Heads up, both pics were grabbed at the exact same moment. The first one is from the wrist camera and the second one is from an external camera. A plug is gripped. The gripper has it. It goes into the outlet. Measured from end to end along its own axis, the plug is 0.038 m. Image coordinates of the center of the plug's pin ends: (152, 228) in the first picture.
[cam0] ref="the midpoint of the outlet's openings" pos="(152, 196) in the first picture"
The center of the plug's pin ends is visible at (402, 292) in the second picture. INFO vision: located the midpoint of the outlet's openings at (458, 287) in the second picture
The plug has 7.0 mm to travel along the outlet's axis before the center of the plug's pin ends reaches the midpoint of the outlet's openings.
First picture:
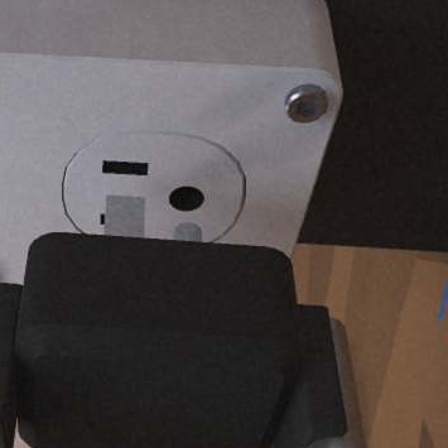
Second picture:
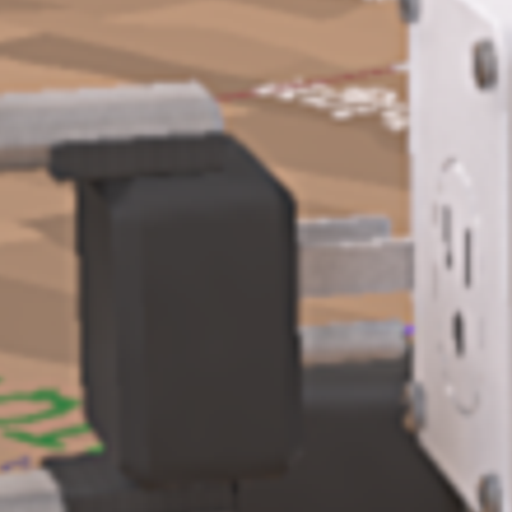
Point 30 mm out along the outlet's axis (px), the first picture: (148, 336)
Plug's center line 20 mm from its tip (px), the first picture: (151, 318)
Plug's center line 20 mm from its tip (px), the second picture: (243, 304)
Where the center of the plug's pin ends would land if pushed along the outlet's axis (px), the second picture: (457, 288)
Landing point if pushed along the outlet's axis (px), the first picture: (153, 198)
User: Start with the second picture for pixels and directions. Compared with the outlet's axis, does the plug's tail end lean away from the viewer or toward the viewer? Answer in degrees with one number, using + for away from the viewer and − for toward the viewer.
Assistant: -2
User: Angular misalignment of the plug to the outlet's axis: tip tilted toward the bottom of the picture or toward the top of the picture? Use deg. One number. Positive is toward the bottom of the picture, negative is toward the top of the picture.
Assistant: -1
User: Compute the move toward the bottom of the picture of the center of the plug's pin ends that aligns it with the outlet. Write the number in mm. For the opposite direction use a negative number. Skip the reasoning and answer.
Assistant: -0.1
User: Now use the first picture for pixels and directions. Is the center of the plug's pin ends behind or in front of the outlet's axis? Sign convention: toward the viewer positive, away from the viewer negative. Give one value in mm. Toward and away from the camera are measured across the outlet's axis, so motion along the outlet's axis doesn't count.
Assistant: -0.4
